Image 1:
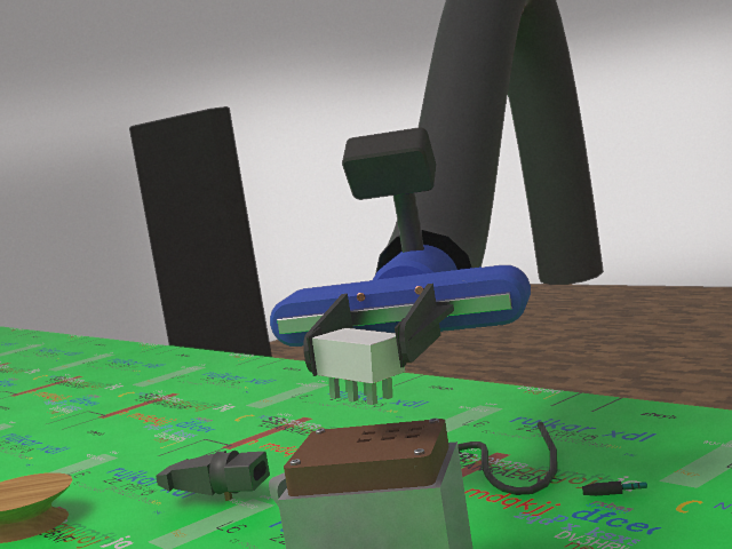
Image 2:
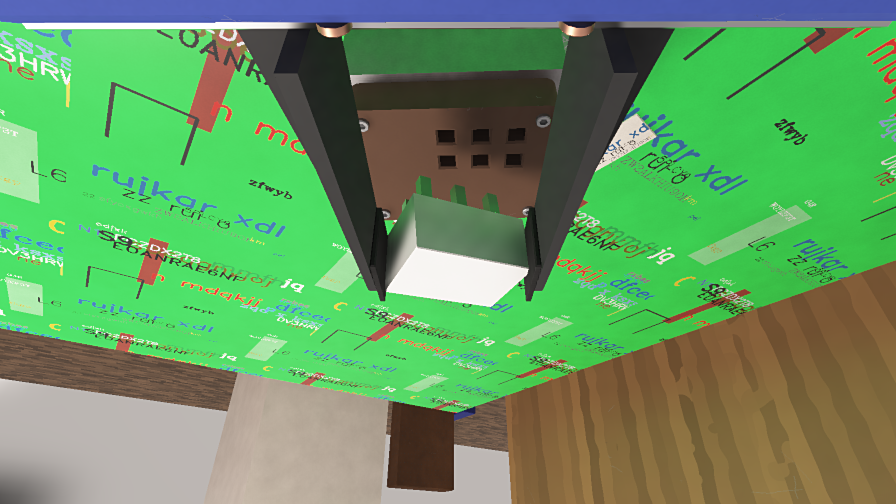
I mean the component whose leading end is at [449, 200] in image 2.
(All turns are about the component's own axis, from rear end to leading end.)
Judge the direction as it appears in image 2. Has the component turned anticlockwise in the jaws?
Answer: No
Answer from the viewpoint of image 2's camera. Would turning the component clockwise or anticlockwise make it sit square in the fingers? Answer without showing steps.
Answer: Anticlockwise
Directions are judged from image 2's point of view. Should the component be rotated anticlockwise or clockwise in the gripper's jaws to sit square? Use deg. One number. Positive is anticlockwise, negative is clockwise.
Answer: 26
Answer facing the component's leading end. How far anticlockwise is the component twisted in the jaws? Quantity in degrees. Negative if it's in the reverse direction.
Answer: 26
